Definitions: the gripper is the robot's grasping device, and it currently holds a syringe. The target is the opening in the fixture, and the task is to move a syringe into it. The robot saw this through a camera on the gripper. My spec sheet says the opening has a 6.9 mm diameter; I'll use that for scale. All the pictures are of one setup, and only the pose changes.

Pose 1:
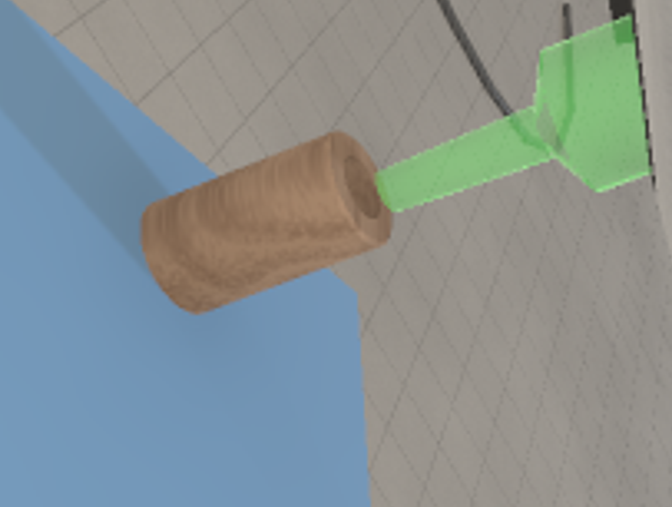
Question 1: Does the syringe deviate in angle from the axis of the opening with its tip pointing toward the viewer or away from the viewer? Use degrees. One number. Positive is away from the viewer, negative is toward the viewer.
0.0
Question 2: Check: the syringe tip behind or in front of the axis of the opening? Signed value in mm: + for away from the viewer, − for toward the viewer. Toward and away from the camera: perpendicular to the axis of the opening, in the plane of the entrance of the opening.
2.2

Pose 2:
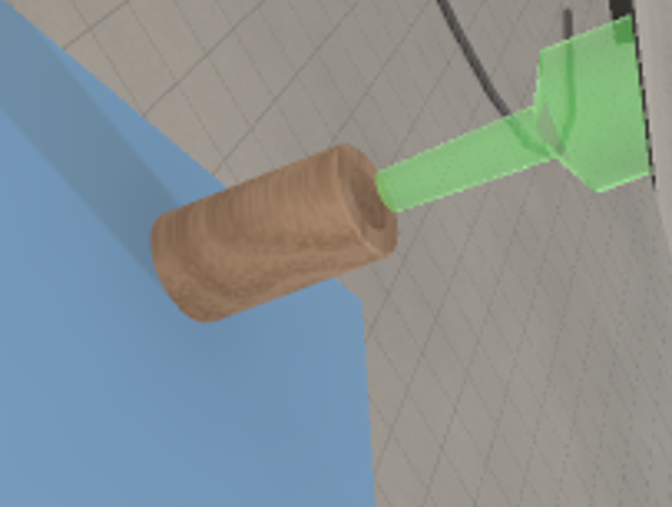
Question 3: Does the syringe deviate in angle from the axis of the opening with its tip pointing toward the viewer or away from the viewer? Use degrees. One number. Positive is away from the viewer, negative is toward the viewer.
0.0
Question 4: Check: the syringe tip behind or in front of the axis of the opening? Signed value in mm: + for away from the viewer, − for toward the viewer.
0.0

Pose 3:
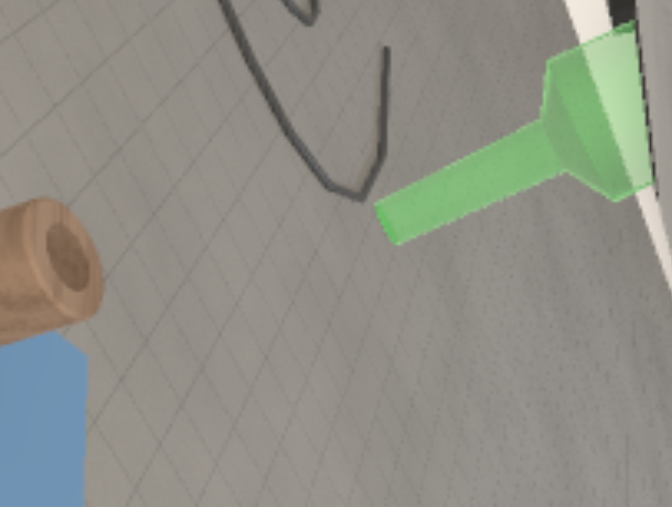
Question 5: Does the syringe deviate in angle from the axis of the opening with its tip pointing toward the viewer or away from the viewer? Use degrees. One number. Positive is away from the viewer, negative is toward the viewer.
-5.9
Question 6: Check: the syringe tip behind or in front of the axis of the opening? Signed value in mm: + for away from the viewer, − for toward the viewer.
3.2

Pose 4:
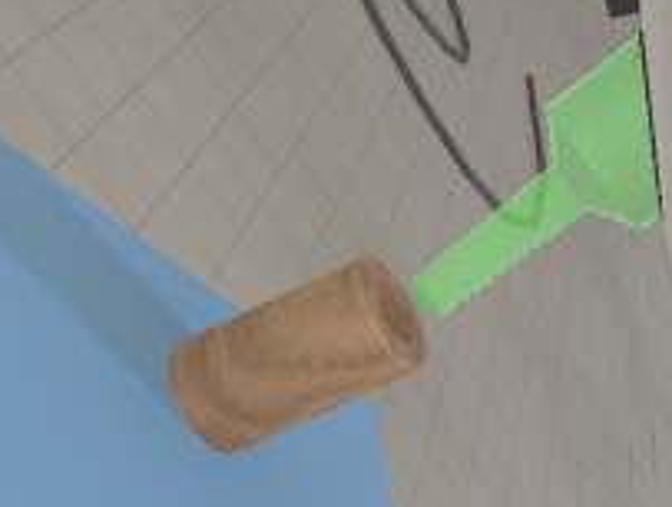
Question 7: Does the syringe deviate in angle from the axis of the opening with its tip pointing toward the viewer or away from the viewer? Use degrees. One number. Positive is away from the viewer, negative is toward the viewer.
-8.0
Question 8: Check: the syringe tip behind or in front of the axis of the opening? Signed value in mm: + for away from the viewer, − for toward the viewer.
-0.1

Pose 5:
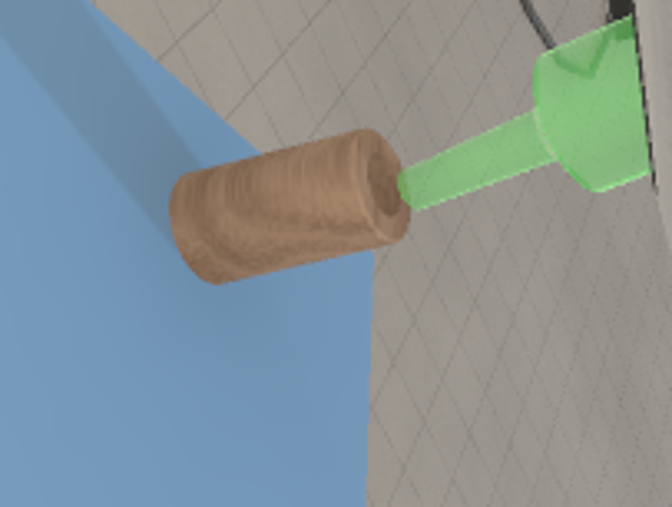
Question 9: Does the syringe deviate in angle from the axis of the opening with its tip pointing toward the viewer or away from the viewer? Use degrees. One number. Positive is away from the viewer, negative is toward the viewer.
7.9
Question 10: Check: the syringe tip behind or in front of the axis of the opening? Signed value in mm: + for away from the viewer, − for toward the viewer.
3.5
